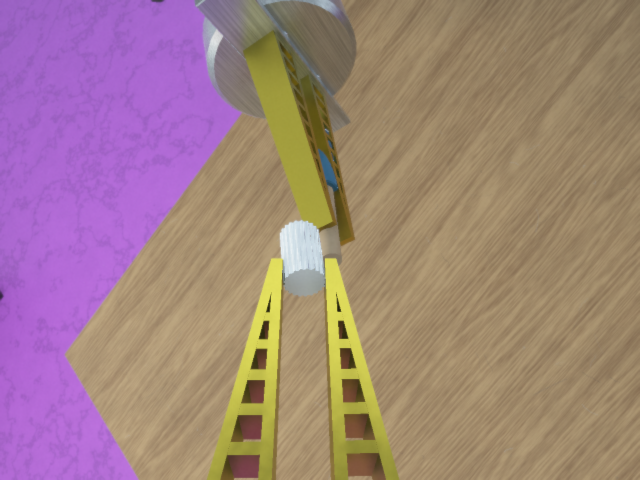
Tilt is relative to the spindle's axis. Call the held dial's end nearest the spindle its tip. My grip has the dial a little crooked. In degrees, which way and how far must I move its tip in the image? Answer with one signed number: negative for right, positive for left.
-3°

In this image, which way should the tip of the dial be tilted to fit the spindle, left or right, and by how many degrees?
Right, 3 degrees

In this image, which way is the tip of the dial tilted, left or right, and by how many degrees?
Left, 3 degrees

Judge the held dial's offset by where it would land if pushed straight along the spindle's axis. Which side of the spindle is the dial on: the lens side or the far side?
the lens side

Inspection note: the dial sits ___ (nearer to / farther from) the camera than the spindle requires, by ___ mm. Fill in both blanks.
Nearer to, 15.9 mm

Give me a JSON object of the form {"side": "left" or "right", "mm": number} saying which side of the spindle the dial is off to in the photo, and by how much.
{"side": "left", "mm": 11.3}
